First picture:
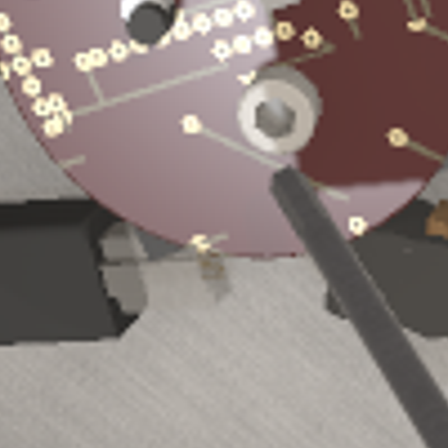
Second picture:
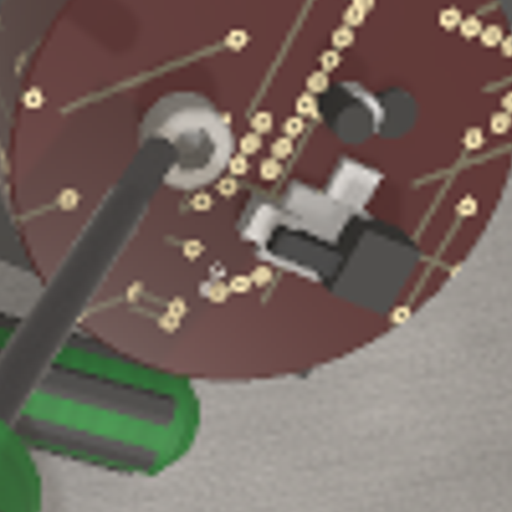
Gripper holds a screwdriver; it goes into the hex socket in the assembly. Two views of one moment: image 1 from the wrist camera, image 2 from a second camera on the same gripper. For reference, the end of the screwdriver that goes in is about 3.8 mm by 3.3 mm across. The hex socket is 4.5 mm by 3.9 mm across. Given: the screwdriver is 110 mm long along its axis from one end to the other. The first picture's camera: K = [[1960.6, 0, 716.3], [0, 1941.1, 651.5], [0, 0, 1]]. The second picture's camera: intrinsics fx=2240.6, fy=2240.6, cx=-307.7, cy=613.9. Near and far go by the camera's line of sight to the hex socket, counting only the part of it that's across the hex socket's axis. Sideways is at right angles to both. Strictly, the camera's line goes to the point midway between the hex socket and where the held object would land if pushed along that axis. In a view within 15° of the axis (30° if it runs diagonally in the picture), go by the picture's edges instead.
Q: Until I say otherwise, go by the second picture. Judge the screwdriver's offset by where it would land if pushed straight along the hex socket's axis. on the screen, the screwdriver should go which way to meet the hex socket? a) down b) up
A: a
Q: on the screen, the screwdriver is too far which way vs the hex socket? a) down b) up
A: b
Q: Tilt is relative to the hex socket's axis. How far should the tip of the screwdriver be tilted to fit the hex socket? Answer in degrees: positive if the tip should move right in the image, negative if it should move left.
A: -27°
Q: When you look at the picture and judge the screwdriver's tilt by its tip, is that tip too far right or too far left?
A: The tip is too far right.
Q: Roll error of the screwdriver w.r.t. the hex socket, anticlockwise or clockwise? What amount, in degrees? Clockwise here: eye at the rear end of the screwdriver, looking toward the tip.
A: Unclear from this view: somewhere between 17 degrees clockwise and 13 degrees anticlockwise. I'd look again from closer, or from another side.
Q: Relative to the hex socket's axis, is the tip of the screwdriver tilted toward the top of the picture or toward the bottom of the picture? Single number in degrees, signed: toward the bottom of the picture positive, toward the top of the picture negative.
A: -9
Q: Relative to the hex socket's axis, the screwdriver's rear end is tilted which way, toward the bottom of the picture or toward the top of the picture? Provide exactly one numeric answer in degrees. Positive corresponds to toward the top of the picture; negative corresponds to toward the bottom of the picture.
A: -9
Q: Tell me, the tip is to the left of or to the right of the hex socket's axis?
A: left
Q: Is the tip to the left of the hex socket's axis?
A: yes
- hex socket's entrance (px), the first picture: (274, 118)
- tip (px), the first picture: (286, 180)
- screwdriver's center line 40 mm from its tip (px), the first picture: (433, 417)
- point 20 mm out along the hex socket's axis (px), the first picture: (243, 181)
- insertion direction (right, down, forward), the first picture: [-0.05, -0.52, 0.85]
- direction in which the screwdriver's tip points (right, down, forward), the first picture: [-0.45, -0.66, 0.60]
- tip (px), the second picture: (159, 152)
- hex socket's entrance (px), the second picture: (192, 150)
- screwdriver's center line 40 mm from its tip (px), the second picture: (12, 379)
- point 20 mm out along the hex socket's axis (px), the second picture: (244, 225)
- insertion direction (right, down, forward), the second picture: [-0.02, -0.50, 0.87]
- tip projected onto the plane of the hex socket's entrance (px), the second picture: (146, 132)
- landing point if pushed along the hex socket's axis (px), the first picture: (294, 163)
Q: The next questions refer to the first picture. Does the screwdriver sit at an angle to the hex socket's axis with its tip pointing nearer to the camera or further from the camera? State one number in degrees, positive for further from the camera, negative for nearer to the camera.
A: -1
